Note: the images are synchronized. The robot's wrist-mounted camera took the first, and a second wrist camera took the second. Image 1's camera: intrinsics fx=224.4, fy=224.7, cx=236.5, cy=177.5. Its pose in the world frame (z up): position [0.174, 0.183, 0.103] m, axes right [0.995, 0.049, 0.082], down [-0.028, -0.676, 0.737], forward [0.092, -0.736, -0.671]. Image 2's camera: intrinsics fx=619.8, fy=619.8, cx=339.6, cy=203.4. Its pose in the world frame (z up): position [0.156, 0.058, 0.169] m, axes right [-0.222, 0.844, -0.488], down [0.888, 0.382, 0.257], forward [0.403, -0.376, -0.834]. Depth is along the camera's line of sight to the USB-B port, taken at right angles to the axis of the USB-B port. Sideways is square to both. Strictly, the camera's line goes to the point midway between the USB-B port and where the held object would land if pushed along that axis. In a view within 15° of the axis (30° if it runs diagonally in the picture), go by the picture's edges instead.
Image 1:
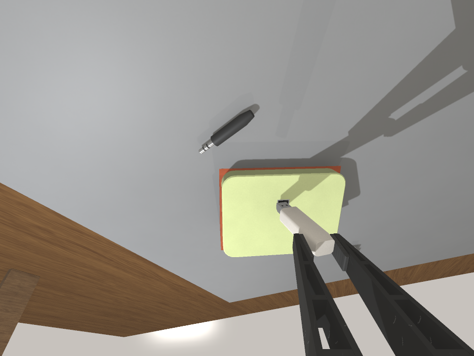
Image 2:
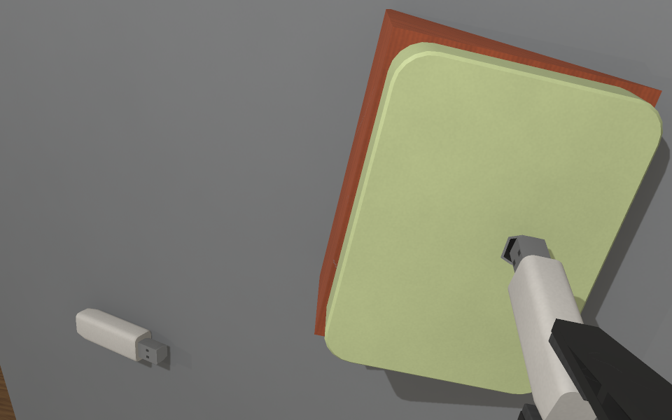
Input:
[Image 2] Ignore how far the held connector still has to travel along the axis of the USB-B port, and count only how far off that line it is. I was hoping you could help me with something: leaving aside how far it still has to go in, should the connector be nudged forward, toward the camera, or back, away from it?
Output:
back

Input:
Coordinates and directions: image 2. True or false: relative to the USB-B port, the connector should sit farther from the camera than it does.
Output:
True

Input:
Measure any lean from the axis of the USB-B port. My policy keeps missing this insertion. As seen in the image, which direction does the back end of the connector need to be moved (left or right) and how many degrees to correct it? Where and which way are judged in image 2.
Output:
Right, 7.5 degrees

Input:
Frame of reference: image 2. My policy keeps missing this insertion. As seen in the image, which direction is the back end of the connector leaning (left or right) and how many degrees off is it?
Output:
Left, 7.5 degrees

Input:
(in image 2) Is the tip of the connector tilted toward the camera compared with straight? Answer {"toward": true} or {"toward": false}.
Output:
{"toward": true}

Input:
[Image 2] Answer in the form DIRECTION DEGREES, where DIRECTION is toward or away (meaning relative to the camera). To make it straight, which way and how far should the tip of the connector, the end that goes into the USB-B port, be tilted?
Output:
away 7.6
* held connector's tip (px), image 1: (280, 206)
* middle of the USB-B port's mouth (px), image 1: (283, 204)
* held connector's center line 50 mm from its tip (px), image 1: (320, 244)
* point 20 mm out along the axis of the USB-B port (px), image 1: (291, 217)
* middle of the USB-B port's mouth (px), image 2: (519, 250)
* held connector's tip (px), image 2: (525, 247)
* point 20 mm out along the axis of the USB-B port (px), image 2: (539, 288)
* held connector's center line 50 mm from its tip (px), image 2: (570, 398)
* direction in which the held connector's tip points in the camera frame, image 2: [0.06, -0.57, 0.82]
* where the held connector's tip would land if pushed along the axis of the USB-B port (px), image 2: (523, 242)
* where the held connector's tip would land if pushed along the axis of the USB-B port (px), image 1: (279, 204)

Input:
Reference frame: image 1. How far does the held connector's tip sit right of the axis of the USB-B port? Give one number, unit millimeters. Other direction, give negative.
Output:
-2.3

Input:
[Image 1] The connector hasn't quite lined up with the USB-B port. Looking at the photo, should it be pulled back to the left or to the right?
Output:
It should be pulled back to the right.

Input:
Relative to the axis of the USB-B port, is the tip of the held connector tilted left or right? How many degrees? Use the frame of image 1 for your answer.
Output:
left, 8.7 degrees

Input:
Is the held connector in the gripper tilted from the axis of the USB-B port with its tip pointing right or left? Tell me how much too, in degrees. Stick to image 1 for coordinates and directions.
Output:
left, 8.7 degrees
